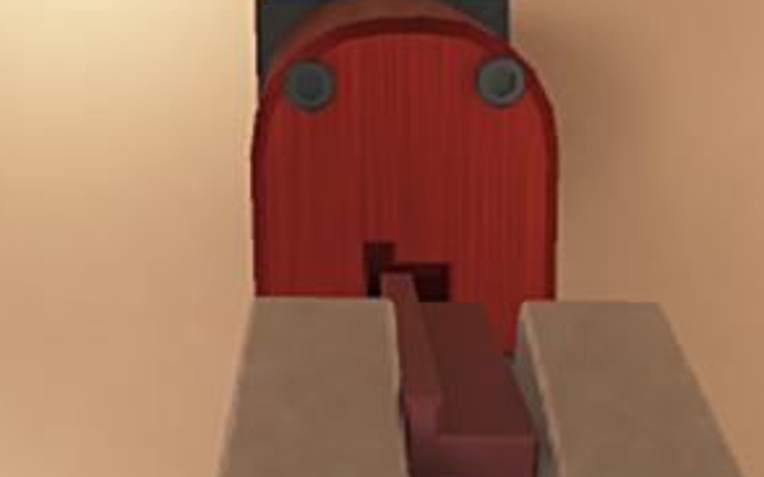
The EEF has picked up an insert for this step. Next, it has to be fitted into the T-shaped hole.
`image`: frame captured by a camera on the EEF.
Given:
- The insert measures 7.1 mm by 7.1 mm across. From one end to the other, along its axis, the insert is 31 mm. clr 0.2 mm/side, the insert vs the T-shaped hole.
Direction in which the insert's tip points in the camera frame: [-0.01, -0.27, 0.96]
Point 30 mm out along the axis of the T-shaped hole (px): (433, 379)
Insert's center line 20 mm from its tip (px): (454, 404)
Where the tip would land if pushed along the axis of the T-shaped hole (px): (406, 235)
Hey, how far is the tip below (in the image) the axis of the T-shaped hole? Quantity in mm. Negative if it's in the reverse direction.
-4.5
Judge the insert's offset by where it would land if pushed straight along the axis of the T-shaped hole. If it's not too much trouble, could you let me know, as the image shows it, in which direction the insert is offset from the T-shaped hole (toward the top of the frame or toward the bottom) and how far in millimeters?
Toward the top of the frame, 4.5 mm
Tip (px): (431, 322)
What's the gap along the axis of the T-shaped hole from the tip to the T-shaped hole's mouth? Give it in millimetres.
Can't tell exactly from nearly end-on: about 26 to 42 mm. A side view would settle it.
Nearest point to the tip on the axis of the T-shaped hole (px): (434, 383)
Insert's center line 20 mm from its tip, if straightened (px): (455, 406)
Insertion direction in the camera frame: [-0.01, -0.28, 0.96]
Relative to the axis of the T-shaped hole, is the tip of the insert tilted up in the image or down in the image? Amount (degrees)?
0 deg
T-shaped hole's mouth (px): (408, 285)
